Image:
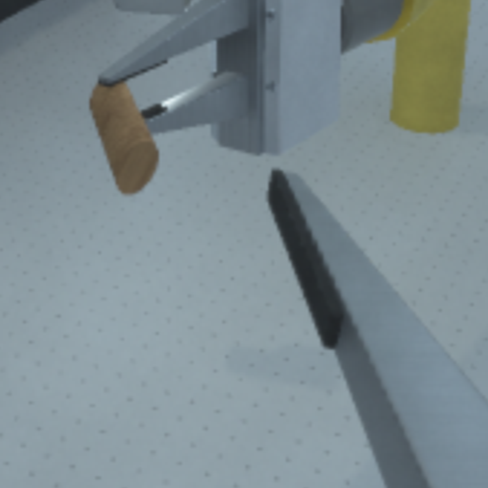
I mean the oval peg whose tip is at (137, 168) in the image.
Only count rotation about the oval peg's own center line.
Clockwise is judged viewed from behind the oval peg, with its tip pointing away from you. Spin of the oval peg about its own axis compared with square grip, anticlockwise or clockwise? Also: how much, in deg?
29° anticlockwise

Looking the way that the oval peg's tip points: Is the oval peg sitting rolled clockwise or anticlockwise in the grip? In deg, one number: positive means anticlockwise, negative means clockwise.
29
